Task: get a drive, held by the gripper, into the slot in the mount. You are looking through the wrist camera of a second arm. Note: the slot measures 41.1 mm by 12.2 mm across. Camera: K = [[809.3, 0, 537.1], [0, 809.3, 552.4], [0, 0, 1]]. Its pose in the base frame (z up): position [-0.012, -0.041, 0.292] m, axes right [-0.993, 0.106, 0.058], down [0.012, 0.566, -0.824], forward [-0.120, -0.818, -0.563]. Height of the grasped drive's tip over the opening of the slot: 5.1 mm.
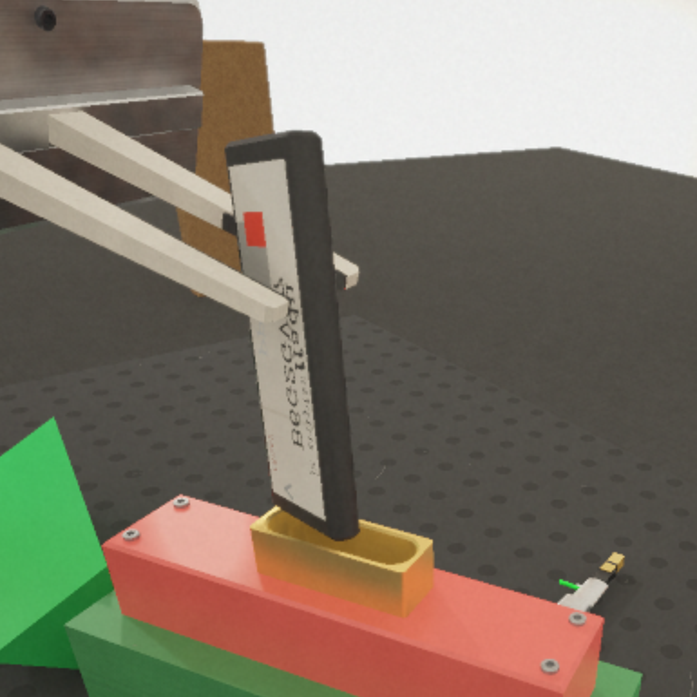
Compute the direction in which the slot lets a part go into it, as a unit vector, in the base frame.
[0.00, 0.00, -1.00]
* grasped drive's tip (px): (315, 520)
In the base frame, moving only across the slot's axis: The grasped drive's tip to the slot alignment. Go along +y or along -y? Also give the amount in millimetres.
-y, 1.8 mm
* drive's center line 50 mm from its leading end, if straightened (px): (292, 322)
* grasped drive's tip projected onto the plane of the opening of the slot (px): (317, 538)
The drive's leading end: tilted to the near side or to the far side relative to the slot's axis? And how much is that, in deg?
near side, 13 deg
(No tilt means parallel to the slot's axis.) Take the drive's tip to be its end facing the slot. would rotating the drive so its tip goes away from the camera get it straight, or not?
yes
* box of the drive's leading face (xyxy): [280, 503, 353, 540]
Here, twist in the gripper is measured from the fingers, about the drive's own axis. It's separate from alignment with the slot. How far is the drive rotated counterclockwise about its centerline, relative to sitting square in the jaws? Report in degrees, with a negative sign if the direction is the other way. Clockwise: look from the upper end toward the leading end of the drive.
-28
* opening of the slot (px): (341, 534)
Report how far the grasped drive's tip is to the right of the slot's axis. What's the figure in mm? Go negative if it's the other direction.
-6.0
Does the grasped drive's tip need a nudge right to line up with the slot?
yes
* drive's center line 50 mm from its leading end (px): (290, 311)
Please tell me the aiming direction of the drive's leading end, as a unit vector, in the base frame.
[-0.04, 0.21, -0.98]
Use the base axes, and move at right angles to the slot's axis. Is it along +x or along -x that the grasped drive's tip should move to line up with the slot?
-x
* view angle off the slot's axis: 57 deg
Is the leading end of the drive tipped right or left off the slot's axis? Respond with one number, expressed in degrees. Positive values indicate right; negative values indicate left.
0
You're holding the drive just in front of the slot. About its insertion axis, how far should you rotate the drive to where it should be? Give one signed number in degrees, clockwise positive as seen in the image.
-29°
